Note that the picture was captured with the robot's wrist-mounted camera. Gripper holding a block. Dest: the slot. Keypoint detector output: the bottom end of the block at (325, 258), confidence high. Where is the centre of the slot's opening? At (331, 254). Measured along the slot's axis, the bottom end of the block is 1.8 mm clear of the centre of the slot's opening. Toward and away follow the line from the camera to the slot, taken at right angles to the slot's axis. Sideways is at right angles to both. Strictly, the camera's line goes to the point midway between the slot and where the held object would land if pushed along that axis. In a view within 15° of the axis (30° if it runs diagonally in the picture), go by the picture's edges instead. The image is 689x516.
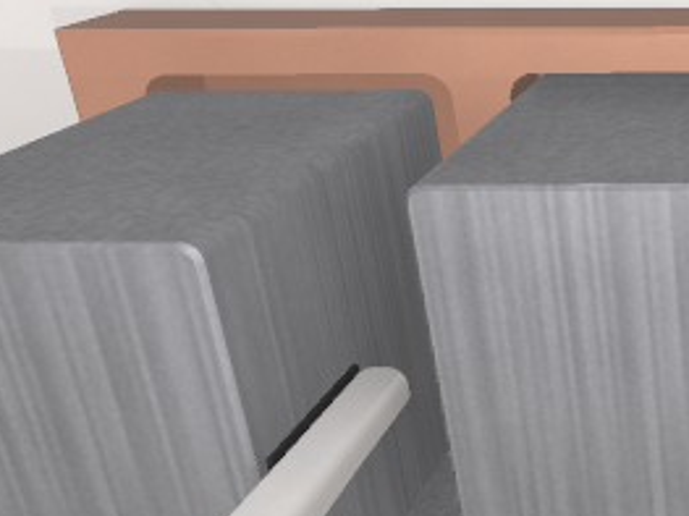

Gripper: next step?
It's lined up and straight, so push it straight in.
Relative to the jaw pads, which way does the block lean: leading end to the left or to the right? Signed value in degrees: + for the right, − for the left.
0
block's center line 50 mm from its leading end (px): (143, 412)
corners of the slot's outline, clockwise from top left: (139, 74), (448, 73), (501, 412), (228, 414)
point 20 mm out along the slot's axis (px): (272, 305)
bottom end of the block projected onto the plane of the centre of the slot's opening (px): (330, 254)
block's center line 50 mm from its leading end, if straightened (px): (144, 412)
